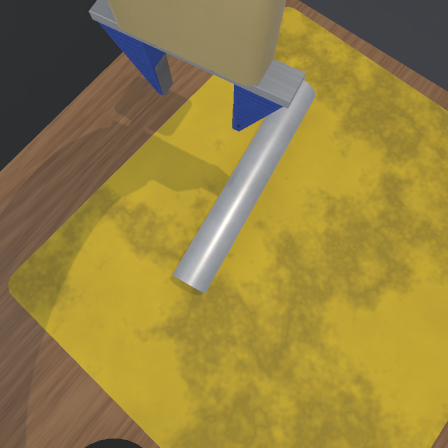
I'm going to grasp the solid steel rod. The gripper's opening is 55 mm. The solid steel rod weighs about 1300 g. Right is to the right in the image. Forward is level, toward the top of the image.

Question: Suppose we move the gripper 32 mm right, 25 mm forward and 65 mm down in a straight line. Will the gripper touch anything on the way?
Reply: Yes.
